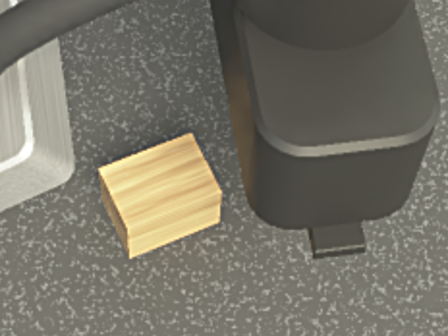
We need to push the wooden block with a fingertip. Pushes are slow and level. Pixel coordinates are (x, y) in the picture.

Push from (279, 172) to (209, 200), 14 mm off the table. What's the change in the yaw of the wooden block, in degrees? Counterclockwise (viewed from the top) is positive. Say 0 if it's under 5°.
-11
